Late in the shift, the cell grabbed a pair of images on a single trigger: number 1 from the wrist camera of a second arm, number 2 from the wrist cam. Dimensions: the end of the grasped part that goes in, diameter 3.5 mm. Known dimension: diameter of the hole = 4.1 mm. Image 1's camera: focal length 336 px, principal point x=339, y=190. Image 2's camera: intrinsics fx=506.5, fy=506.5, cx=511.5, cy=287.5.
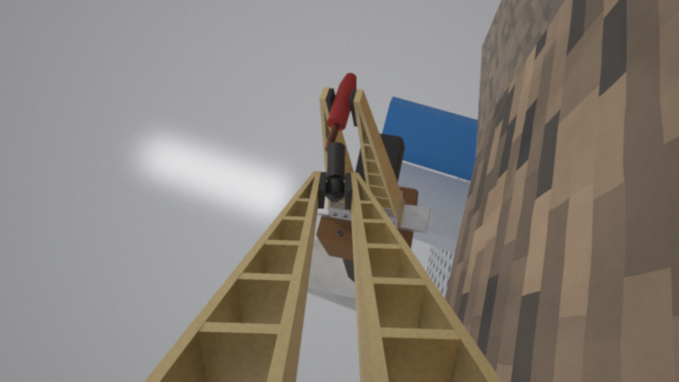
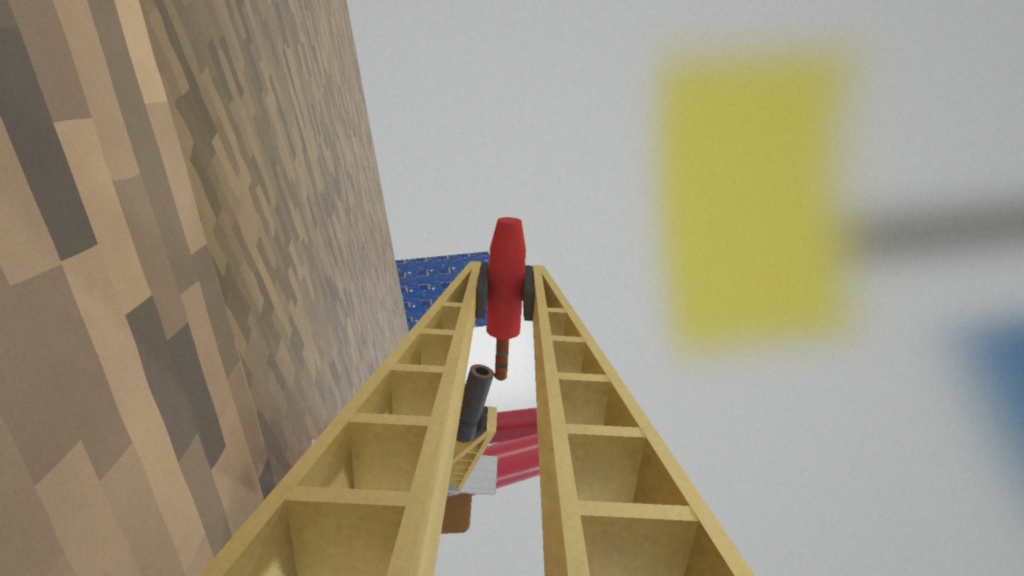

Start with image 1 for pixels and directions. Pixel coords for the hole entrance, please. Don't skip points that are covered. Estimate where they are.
x=336, y=147
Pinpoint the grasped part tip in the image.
x=328, y=150
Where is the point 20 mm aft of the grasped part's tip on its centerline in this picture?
x=339, y=114
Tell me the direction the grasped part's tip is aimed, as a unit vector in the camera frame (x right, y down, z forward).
[-0.24, 0.87, -0.42]
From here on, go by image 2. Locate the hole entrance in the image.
x=482, y=371
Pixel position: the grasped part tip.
x=500, y=378
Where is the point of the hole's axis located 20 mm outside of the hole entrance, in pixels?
x=501, y=308
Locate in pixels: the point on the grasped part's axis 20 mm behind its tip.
x=504, y=309
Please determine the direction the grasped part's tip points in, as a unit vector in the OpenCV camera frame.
[-0.06, 0.92, 0.38]
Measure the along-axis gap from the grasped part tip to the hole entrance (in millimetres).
3 mm
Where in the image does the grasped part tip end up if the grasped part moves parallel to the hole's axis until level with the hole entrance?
x=497, y=387
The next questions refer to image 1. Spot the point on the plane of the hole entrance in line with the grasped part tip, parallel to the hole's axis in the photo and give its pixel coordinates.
x=328, y=156
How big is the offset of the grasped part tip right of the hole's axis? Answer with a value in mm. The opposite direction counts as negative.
-3
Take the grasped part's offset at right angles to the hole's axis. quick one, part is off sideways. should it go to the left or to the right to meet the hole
to the right
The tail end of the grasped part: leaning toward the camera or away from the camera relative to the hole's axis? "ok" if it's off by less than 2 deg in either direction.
toward
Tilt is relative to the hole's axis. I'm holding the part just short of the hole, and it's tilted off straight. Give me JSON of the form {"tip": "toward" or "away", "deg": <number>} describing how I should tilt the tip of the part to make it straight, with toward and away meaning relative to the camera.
{"tip": "toward", "deg": 3}
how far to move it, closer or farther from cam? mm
closer, 7 mm
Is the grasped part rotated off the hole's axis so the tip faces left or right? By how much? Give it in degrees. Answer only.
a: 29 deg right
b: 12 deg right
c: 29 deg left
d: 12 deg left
d
